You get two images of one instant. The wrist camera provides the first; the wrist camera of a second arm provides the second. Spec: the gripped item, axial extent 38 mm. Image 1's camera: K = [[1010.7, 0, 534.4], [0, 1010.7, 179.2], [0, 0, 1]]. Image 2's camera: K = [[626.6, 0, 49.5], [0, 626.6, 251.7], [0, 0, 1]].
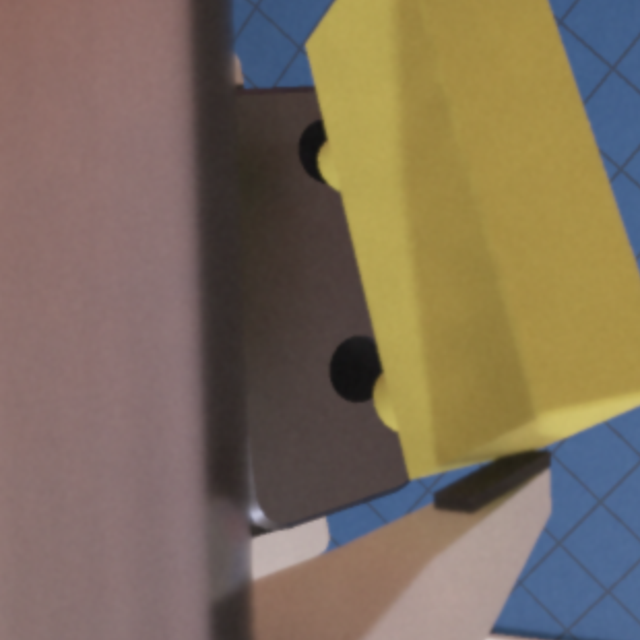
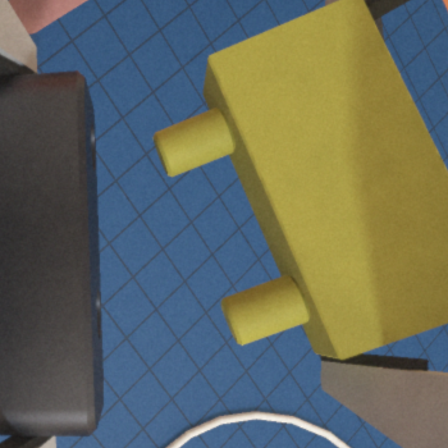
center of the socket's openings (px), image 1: [344, 259]
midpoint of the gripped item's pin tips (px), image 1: [374, 279]
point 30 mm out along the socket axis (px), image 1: [462, 248]
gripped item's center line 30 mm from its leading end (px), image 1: [491, 178]
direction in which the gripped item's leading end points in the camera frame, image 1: [-0.53, 0.43, 0.73]
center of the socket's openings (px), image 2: [96, 229]
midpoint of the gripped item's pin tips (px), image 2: [193, 237]
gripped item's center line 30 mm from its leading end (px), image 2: [362, 172]
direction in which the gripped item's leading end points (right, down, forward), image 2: [-0.92, 0.36, 0.13]
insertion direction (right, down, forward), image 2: [-0.99, 0.04, 0.14]
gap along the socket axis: 17 mm
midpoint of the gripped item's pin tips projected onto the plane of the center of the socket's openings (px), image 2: [94, 241]
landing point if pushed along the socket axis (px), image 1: [312, 283]
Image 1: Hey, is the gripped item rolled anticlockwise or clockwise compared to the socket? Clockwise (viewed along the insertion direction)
clockwise
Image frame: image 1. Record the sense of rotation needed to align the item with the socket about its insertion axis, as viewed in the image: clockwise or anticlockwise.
anticlockwise
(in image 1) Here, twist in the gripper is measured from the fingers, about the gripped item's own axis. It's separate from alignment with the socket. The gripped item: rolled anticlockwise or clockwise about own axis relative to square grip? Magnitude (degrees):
anticlockwise, 1°
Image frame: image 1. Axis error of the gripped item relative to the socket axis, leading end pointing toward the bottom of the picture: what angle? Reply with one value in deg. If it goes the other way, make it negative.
19
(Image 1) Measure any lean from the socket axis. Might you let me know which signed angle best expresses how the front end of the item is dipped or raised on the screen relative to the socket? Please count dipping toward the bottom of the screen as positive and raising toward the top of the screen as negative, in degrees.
+19°
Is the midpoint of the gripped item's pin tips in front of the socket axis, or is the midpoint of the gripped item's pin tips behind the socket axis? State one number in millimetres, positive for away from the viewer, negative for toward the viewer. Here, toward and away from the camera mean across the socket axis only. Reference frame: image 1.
-5
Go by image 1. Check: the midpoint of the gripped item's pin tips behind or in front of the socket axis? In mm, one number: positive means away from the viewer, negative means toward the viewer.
-5
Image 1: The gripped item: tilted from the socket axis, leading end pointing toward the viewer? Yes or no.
no
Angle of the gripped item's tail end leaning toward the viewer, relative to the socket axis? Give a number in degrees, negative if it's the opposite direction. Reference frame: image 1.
3
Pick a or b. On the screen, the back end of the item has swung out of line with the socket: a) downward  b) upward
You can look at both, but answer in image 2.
b
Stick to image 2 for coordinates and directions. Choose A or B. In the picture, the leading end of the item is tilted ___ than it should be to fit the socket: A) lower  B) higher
A
